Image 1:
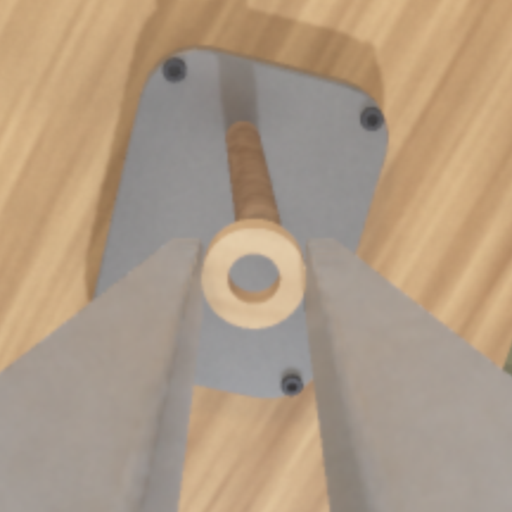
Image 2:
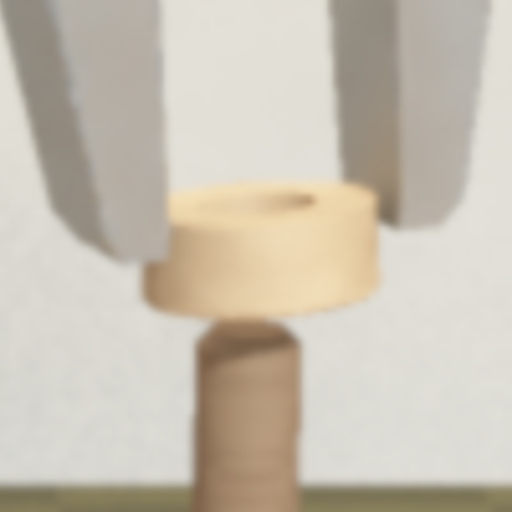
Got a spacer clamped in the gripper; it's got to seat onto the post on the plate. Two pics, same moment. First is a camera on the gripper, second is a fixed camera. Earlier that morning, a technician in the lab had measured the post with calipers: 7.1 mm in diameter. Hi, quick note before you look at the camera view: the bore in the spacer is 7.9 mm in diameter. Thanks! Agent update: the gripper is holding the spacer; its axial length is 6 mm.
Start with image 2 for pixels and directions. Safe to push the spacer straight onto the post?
No. Tilt the spacer's tail end 5° right and 4° toward the camera, pivoting on its leading end. Shift the spacer 1 mm left and 5 mm away from the camera. Then guide it straight on.
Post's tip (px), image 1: (258, 228)
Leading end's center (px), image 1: (253, 267)
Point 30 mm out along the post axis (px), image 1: (273, 306)
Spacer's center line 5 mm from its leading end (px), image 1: (253, 277)
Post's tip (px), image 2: (249, 327)
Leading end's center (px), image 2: (261, 295)
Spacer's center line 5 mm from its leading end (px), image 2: (257, 218)
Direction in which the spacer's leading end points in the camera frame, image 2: [0.06, 1.00, 0.02]
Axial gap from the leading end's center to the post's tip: 4 mm
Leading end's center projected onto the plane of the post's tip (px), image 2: (260, 349)
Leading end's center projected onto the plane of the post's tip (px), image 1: (252, 259)
